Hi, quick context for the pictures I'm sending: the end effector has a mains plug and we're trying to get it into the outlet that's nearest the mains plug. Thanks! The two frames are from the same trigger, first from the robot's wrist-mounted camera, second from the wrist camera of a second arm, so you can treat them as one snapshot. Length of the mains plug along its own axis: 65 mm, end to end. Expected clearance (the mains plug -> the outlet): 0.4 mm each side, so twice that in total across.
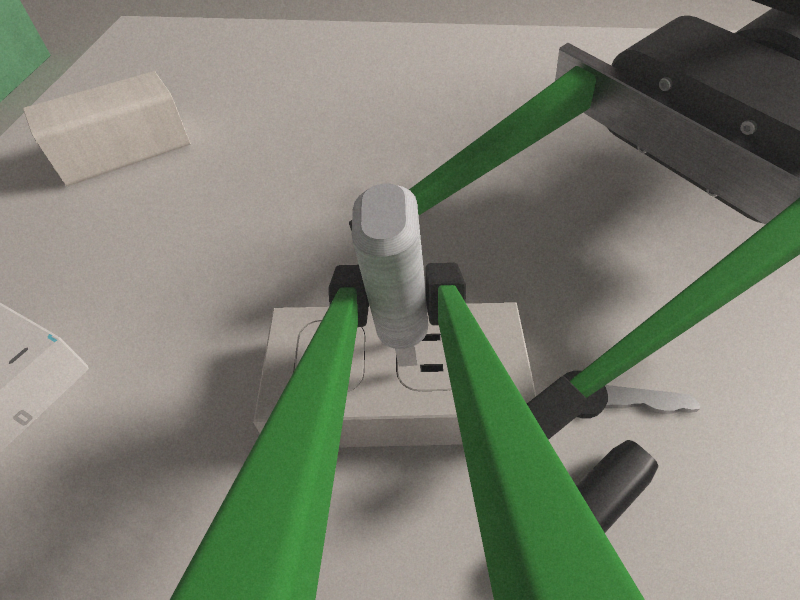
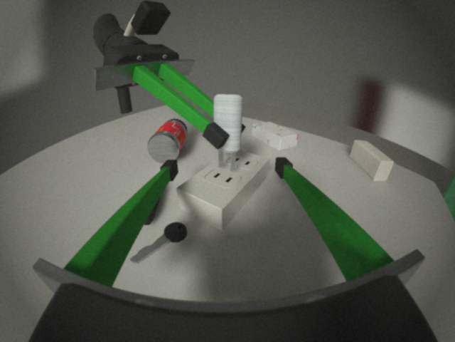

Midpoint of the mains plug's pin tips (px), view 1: (407, 348)
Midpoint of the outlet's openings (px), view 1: (430, 352)
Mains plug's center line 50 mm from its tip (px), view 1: (390, 251)
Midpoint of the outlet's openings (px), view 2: (222, 177)
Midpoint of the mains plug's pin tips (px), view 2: (226, 168)
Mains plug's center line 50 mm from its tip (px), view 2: (227, 112)
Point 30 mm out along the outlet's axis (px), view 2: (222, 146)
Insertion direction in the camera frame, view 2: [0.00, 0.85, 0.52]
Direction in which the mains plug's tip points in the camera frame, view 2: [-0.02, 0.90, 0.44]
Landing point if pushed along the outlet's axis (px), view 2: (226, 173)
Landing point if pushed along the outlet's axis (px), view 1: (407, 355)

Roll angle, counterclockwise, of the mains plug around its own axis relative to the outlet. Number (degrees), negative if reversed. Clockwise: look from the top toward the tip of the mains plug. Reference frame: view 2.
0

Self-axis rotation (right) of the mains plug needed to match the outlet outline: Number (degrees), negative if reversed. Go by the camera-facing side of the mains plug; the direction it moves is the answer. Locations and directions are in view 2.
0

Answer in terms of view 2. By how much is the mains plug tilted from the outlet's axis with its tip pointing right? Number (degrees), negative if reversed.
-1

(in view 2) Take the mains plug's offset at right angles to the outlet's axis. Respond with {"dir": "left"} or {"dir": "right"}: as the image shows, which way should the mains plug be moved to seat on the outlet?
{"dir": "left"}

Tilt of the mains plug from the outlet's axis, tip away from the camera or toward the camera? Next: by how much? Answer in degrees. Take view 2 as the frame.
Toward, 6°

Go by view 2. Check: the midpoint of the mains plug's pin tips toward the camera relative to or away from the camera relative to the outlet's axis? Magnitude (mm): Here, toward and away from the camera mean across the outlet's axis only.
Away, 7.5 mm

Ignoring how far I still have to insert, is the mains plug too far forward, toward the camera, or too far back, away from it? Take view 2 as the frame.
It's too far back.

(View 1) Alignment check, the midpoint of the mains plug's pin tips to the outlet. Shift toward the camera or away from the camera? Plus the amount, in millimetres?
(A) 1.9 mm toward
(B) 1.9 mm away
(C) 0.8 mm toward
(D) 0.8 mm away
B
